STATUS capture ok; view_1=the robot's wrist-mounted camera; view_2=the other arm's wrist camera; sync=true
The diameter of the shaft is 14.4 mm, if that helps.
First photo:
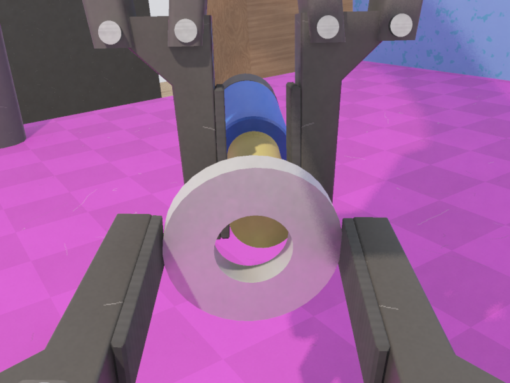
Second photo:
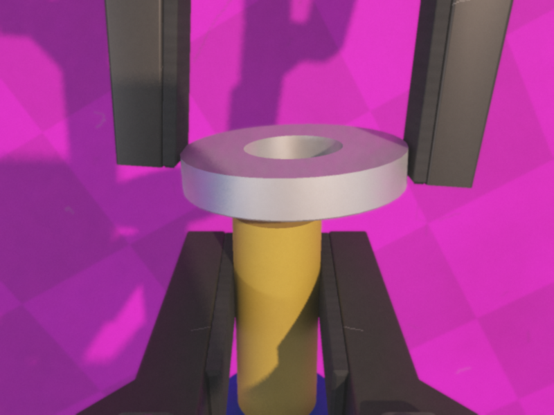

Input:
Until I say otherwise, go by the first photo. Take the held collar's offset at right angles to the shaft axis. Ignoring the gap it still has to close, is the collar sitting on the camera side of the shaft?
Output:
No
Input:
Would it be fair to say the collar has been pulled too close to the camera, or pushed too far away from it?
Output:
pushed
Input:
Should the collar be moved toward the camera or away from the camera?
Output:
toward the camera
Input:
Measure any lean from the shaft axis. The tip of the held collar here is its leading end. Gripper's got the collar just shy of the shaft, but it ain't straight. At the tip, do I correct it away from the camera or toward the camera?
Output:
Away
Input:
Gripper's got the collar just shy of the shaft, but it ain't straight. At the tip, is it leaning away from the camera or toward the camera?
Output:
Toward
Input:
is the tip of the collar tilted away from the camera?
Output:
no
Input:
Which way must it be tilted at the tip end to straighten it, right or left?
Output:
right
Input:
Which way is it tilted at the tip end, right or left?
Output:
left
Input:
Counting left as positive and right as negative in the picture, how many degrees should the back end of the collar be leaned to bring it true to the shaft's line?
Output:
2°
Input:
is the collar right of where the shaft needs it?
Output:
no
